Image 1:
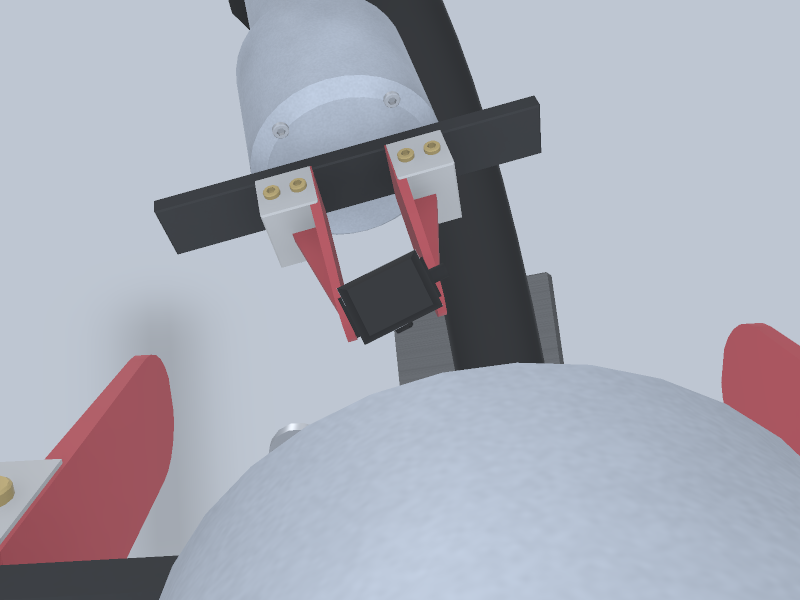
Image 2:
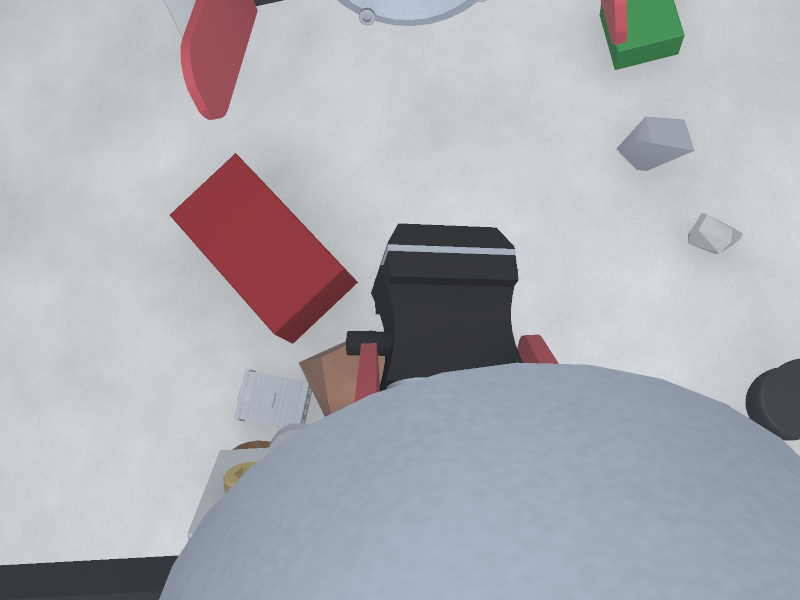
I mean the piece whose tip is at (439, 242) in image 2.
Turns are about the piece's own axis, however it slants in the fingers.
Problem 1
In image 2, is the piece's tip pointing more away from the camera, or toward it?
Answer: Away

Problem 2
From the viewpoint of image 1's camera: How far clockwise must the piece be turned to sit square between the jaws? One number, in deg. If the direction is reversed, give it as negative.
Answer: +11

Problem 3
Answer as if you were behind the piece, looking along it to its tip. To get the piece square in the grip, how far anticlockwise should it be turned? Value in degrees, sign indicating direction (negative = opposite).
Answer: +11

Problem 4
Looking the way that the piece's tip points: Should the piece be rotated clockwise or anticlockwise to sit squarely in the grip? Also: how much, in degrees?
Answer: 11 degrees anticlockwise
